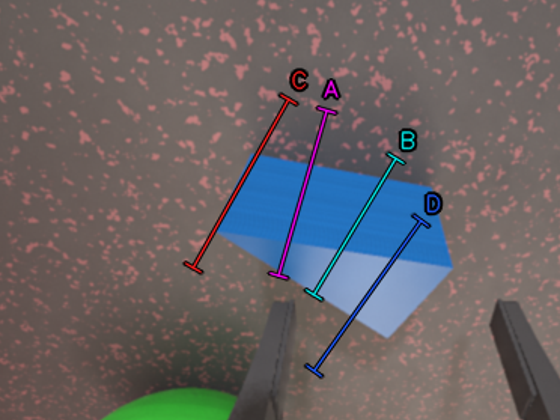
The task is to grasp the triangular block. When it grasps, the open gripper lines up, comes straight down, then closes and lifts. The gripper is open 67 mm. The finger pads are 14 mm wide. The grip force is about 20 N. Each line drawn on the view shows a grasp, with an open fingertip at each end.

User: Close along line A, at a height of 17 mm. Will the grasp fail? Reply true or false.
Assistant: false
